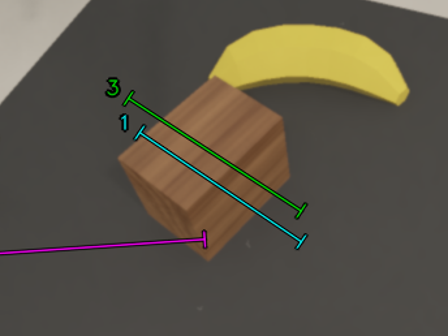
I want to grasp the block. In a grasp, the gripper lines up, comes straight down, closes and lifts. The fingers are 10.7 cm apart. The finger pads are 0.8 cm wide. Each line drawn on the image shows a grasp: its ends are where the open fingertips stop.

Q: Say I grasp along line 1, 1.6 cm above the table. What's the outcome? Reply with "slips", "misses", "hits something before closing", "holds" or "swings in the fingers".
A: holds
